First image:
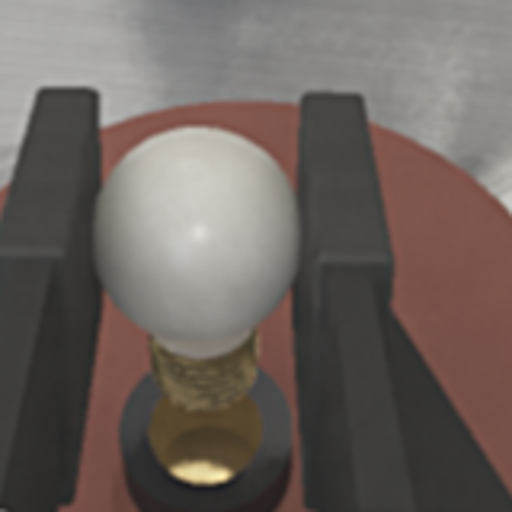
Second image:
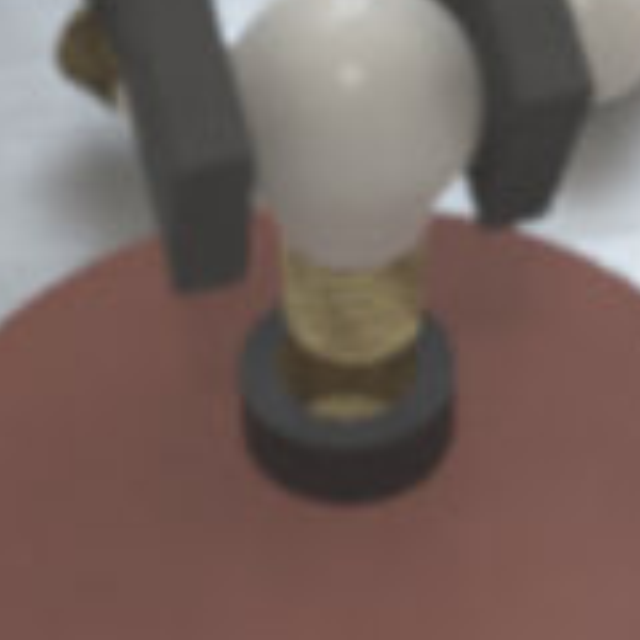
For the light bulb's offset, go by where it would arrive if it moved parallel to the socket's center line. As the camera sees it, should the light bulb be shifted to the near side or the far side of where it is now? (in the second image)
the far side

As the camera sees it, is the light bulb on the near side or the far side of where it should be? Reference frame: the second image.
the near side
